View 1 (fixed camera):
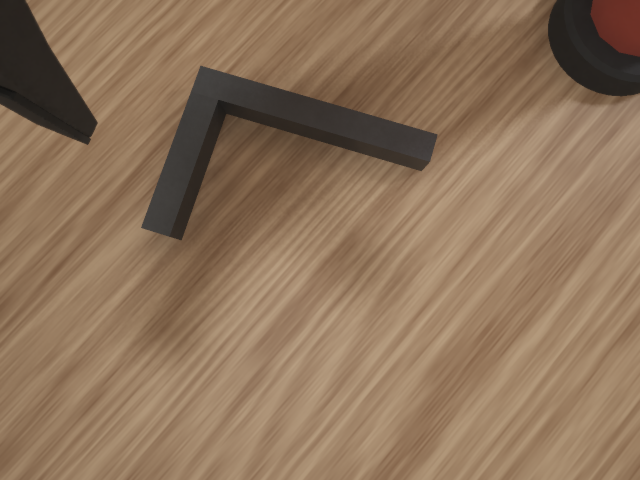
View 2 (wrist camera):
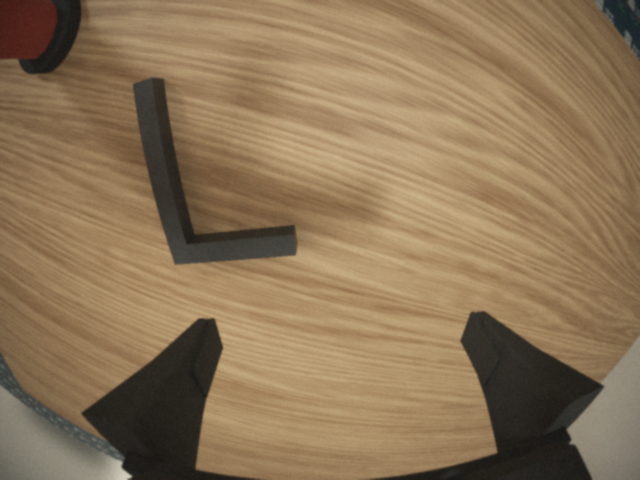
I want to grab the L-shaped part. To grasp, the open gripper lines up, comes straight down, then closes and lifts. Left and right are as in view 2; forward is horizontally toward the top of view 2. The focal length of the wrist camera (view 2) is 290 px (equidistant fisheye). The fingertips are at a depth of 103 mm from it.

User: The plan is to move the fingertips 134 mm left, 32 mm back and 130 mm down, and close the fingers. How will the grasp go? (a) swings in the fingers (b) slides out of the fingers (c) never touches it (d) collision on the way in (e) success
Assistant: d

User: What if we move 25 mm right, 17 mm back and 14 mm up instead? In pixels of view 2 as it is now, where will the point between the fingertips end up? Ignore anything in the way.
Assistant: (409, 387)

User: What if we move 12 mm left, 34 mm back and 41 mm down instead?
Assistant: (314, 328)

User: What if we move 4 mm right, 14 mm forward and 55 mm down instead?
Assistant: (345, 238)

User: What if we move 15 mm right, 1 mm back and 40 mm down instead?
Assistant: (369, 278)

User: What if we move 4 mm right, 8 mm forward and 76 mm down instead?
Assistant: (342, 232)

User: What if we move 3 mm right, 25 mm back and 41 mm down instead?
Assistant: (343, 315)

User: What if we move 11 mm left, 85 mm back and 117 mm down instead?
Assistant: (317, 311)
